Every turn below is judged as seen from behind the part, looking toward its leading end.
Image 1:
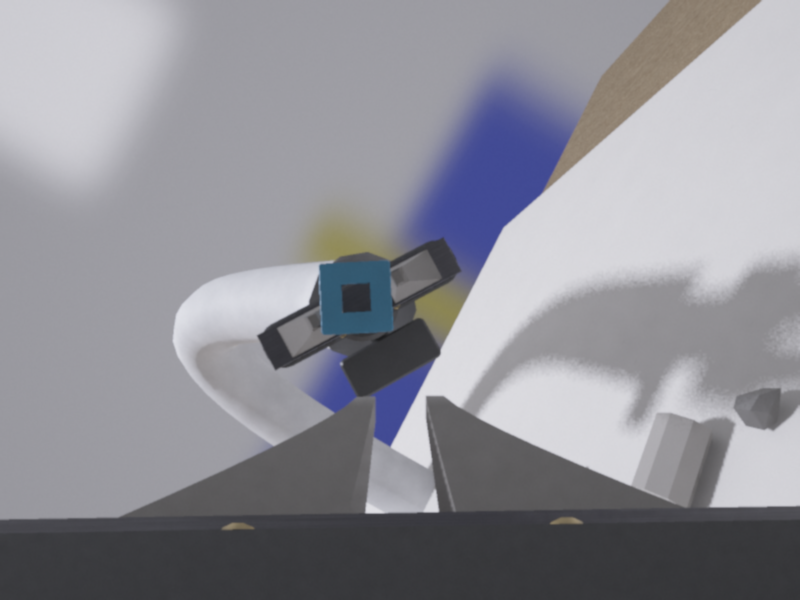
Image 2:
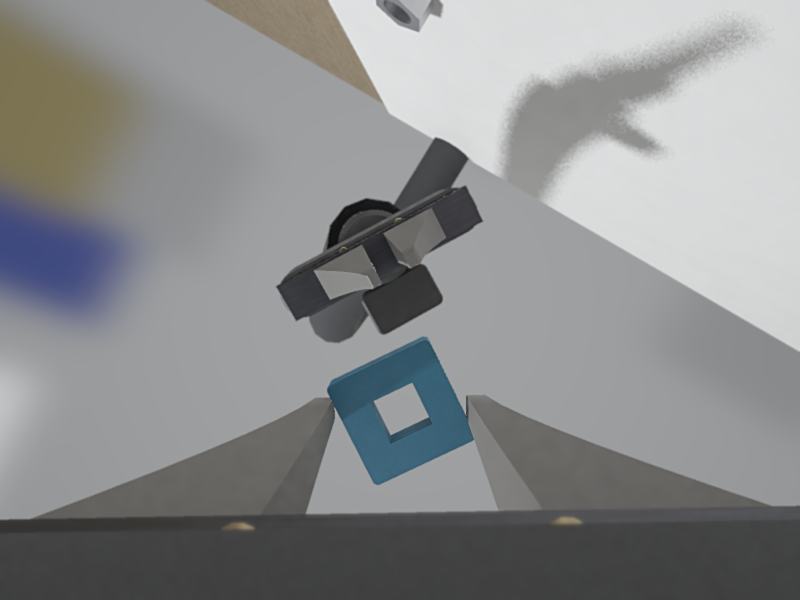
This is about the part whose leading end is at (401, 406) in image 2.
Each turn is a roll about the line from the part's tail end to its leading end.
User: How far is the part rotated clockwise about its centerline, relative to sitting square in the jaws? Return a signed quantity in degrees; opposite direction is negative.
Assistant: -25
